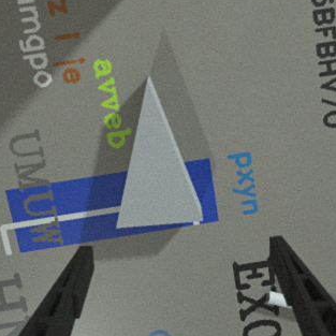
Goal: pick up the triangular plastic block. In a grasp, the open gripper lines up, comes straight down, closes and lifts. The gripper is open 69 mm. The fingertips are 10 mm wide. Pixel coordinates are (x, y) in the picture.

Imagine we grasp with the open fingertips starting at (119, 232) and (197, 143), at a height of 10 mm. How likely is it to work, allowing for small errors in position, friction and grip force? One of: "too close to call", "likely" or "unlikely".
too close to call
